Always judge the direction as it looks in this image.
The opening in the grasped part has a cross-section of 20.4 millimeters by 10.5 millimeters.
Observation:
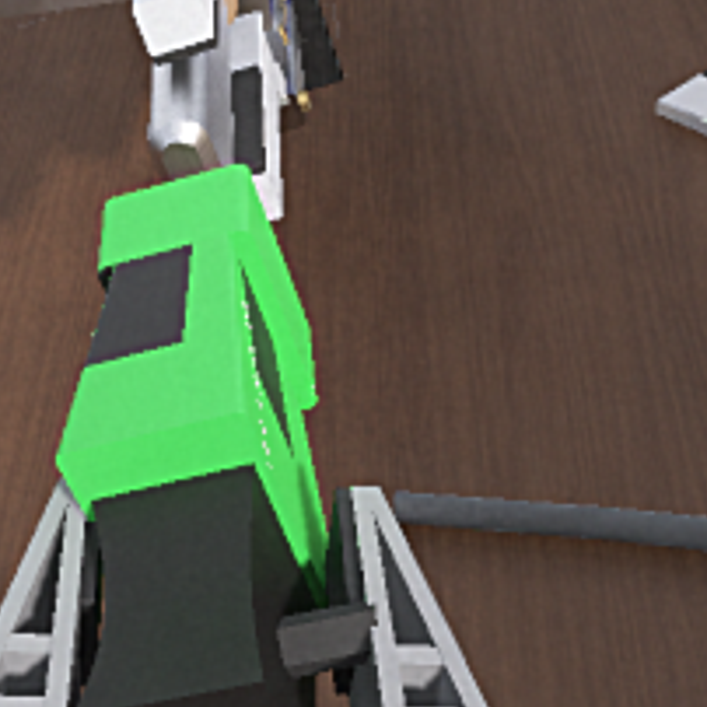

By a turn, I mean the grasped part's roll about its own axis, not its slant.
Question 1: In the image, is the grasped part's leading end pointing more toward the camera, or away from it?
Away

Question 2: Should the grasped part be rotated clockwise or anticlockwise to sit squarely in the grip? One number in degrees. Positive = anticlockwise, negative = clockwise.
-21
